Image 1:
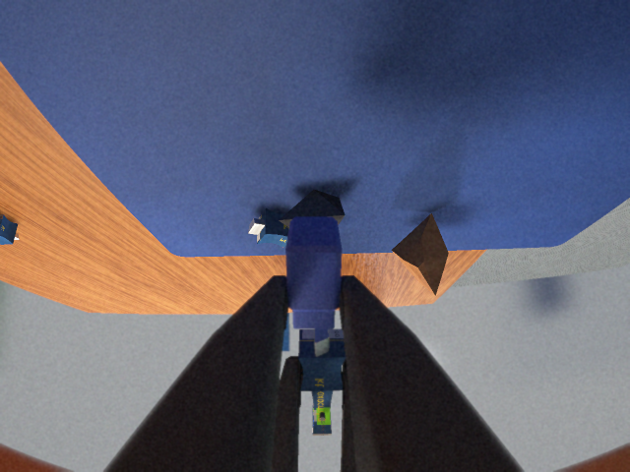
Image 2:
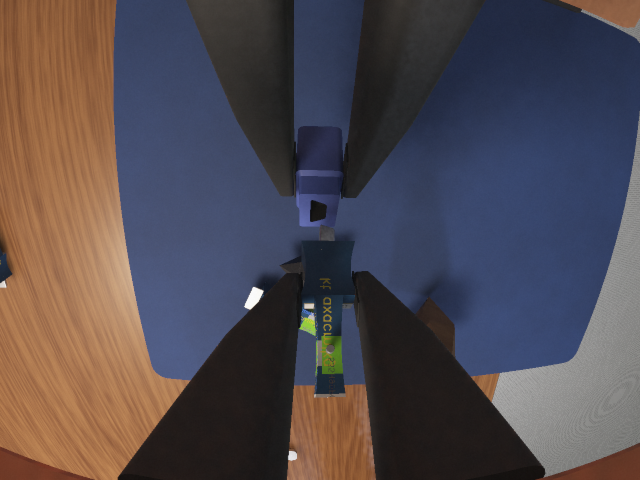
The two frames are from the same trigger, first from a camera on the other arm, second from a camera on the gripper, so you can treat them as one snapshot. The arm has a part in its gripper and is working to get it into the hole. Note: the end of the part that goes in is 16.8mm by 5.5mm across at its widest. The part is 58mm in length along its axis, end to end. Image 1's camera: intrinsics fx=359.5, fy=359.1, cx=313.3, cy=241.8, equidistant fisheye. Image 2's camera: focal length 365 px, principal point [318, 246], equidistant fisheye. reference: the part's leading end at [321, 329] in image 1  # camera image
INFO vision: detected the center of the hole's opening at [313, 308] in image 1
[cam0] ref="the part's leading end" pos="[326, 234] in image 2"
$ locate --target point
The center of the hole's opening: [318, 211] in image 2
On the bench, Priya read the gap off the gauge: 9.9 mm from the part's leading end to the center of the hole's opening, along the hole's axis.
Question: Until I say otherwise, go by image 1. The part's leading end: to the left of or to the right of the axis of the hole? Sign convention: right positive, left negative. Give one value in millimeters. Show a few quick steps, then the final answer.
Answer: Tip at [321, 329], hole at [313, 308]
Gap along the axis ≈ 9.9 mm
Pushed straight in, it lands at [321, 309]
Its miss has a component of 8.0 px right
Scale that way ≈ 2.67 px/mm
Offset = 8.0 / 2.67 = 3.0 mm
Answer: 3.0
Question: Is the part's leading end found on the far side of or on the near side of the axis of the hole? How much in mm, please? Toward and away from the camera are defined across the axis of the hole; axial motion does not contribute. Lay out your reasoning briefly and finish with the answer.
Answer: Image 1: tip at [321, 329], hole at [313, 308]
Image 2: tip at [326, 234], hole at [318, 211]
Let g be the gap along the axis, d the offset away from image 1's camera, and s the offset to the right in image 1
s ≈ 3.0 mm
In image 1 it looks 8.6 mm out along the axis: 0.82 g - 0.57 d + 0.01 s = 8.6
In image 2 it looks 8.4 mm out along the axis: 0.88 g + 0.48 d + 0.01 s = 8.4
Solving: g = 9.9 mm, d = -0.8 mm
Answer: near side, 0.8 mm
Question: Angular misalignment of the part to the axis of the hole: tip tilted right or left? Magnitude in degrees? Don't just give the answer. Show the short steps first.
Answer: Tip at [321, 329]
50 mm back along its center line: [321, 411]
If it were straight, that would be at [320, 410]
The difference has a component of 1.6 px right
At about 2.12 px/mm, that's 1.6 / 2.12 = 0.8 mm
Its back end leans asin(0.8 / 50) = 1° that way, so its tip points left
Answer: left, 1°
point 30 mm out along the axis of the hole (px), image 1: [313, 365]
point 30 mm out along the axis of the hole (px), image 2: [317, 288]
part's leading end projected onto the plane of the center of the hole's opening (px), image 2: [326, 211]
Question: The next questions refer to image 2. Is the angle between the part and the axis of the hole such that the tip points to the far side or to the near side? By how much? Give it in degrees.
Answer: far side, 1°
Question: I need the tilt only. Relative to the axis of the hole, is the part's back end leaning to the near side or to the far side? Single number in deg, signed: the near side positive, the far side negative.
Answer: 1
